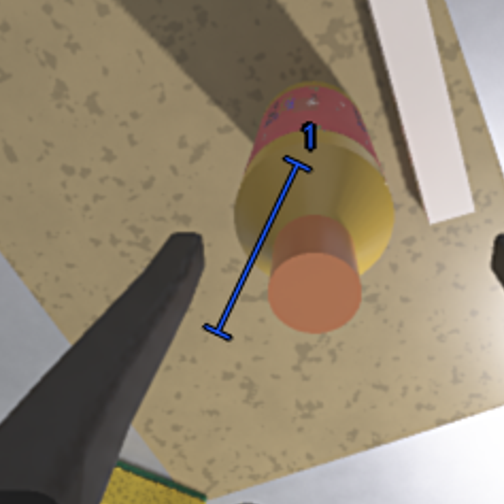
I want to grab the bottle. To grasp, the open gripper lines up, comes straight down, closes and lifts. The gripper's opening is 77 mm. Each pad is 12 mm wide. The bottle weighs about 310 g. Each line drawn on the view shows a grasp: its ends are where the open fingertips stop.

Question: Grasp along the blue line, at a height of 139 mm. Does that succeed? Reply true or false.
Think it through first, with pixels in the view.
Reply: Open fingertips: [217, 332] and [297, 164]
Way in: clear.
The fingers overlap it by 39 mm from their tips.
They meet a corner or a slope.
That's too steep for friction to hold.
Answer: false
